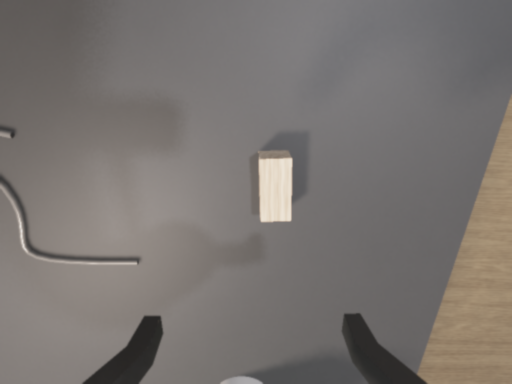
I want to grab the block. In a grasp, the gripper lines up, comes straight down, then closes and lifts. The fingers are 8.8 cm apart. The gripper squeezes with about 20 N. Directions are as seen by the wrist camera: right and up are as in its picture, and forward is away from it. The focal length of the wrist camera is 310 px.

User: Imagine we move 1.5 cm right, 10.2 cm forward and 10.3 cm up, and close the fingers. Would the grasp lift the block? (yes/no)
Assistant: no

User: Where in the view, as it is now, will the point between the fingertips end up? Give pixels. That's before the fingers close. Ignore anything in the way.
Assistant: (272, 144)

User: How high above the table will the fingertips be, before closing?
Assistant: 1.6 cm

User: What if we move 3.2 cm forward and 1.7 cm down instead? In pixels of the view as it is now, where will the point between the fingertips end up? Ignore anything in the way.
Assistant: (253, 329)

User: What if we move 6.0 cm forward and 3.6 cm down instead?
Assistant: (253, 339)

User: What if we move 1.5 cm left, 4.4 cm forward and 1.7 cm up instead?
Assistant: (228, 266)

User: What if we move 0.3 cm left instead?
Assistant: (247, 323)
